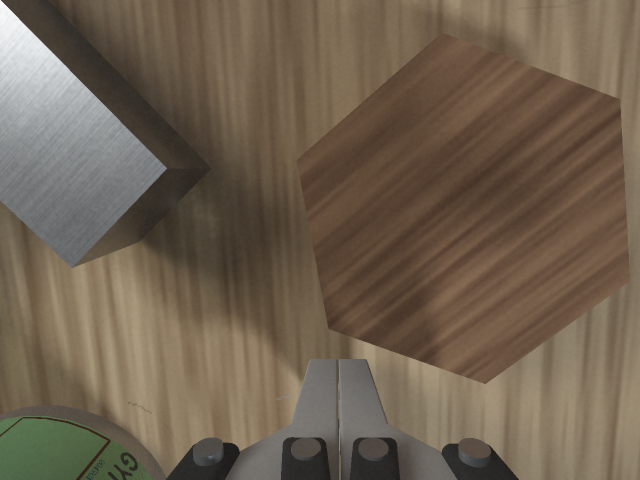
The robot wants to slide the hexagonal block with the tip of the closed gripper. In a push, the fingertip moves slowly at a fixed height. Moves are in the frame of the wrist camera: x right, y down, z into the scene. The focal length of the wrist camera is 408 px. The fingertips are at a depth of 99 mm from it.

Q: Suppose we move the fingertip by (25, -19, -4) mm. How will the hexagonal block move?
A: It slides, and turns counterclockwise by about 20° (seen from above).

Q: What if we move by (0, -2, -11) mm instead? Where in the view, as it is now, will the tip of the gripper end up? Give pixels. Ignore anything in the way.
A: (340, 400)

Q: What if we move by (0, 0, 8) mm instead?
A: (337, 378)
